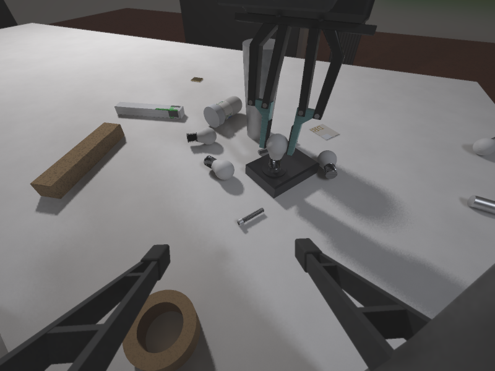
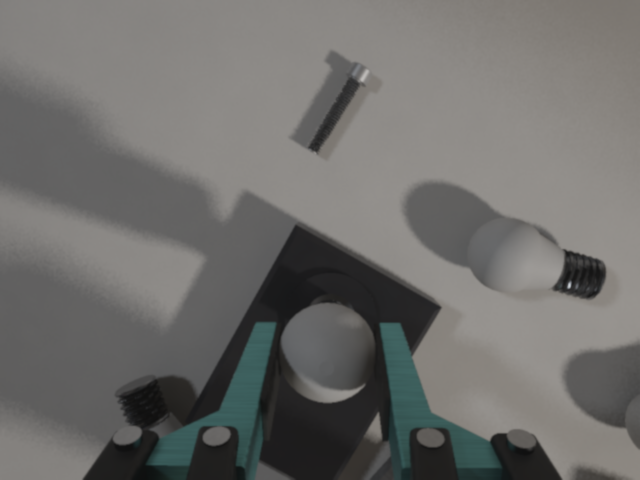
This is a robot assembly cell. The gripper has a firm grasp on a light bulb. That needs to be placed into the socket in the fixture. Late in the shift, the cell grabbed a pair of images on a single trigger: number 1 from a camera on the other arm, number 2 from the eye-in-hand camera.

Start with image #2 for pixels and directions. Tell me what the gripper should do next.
It's lined up and straight, so guide it straight in.
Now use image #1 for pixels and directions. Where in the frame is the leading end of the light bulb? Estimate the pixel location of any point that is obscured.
(274, 165)
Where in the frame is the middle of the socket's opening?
(274, 168)
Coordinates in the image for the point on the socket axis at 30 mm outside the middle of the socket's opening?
(276, 147)
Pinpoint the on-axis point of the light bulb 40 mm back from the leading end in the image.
(278, 136)
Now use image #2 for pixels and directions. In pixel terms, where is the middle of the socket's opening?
(330, 318)
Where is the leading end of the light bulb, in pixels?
(329, 321)
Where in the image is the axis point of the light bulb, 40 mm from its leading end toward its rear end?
(326, 367)
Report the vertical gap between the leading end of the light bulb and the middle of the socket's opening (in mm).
4.1 mm
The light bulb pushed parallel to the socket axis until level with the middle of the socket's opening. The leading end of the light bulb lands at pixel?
(329, 318)
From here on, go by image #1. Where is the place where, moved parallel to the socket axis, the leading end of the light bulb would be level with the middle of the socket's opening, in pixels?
(274, 168)
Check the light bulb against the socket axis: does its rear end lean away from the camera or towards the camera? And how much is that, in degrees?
0°
